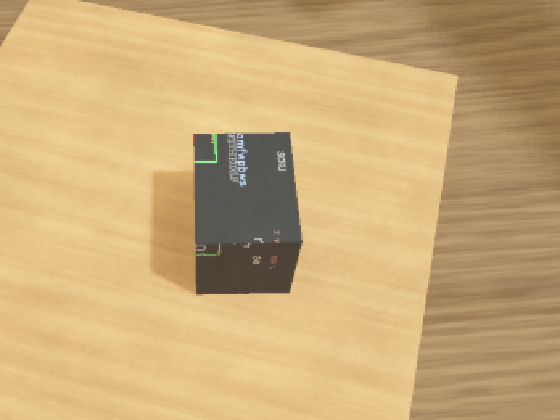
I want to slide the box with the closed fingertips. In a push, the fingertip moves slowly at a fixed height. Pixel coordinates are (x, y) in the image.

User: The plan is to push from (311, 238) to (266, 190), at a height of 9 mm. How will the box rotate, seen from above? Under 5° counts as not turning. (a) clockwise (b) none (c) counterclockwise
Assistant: c
